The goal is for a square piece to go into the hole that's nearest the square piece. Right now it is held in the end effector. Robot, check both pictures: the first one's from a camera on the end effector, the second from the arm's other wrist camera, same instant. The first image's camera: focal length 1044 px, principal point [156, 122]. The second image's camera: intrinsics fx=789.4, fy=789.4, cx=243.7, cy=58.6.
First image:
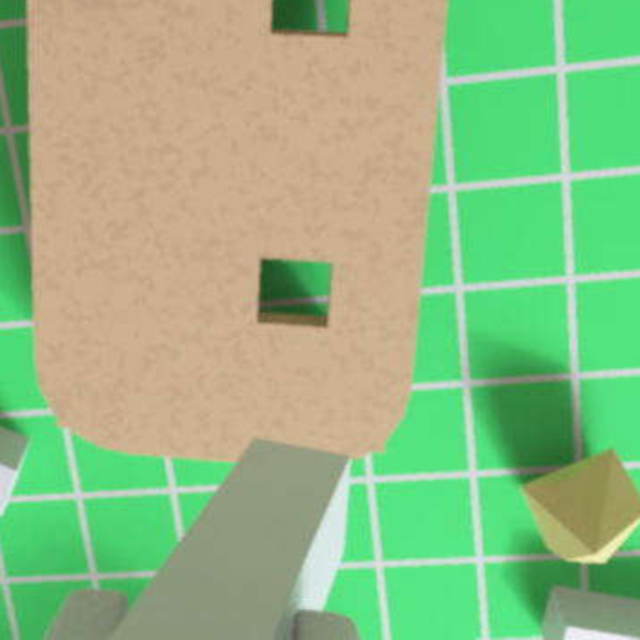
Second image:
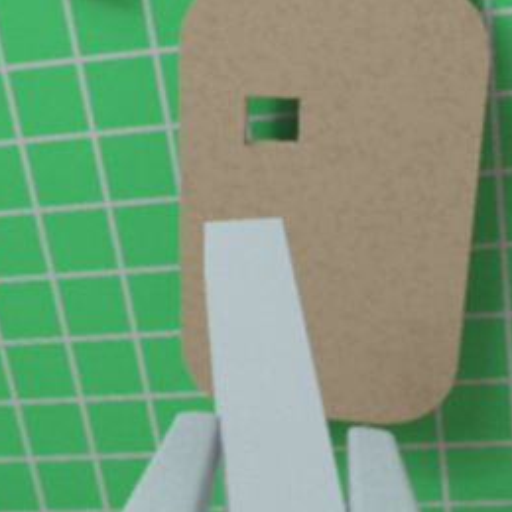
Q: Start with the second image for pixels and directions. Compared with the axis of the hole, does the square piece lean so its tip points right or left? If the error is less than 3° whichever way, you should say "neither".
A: Left

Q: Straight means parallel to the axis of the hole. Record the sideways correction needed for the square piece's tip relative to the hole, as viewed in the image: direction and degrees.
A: Right, 15°

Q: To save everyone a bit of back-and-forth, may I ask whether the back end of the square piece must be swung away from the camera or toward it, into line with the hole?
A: Toward

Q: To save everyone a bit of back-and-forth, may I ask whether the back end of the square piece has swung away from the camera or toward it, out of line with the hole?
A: Away

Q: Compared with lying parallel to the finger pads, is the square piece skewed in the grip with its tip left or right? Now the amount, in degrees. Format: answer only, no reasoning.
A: 13° left

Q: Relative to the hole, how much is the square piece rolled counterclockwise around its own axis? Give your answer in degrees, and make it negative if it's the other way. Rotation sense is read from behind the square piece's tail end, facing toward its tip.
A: 0
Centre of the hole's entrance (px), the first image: [294, 293]
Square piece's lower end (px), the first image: [298, 493]
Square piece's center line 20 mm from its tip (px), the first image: [265, 557]
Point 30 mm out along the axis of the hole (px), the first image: [295, 371]
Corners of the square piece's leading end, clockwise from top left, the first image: [254, 437], [351, 454], [343, 551], [247, 530]
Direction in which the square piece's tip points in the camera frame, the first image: [0.33, -0.04, 0.94]
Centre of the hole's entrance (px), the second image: [271, 122]
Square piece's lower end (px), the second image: [242, 248]
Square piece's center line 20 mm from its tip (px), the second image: [255, 338]
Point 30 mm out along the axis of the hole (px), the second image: [260, 171]
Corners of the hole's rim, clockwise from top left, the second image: [245, 95], [300, 97], [298, 149], [244, 146]
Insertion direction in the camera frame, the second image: [0.12, -0.28, 0.95]
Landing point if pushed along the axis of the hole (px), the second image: [271, 122]
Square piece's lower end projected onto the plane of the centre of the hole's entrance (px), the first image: [294, 292]

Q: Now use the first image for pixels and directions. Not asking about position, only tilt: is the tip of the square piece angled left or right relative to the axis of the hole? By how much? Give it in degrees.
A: 12° right

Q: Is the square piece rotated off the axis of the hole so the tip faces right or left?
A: Right

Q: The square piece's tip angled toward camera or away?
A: away
